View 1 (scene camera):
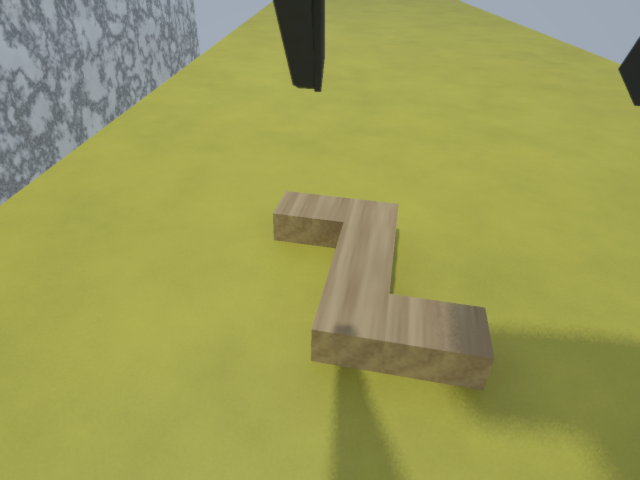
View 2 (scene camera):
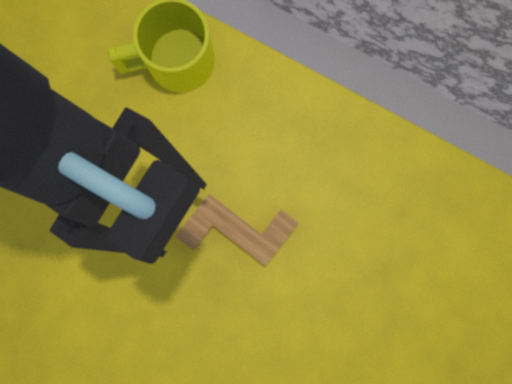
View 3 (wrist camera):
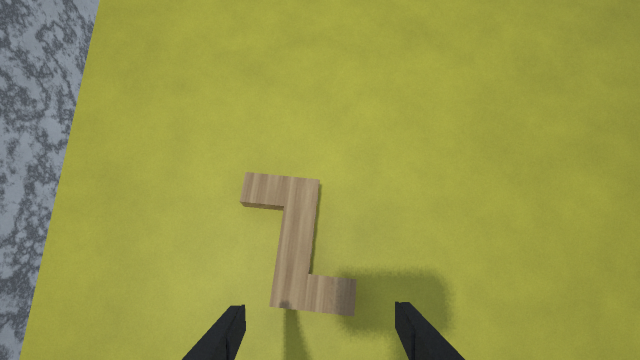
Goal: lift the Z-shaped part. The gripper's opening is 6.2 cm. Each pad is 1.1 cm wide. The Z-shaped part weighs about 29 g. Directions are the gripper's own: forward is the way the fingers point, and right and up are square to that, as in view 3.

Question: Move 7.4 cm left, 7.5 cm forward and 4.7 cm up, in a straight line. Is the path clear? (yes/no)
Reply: yes

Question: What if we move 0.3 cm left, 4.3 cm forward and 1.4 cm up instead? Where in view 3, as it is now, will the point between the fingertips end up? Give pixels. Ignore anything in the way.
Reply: (314, 251)

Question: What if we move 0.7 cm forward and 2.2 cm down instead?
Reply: (321, 356)

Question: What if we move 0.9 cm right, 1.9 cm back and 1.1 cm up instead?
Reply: (345, 314)

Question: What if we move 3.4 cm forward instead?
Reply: (319, 282)
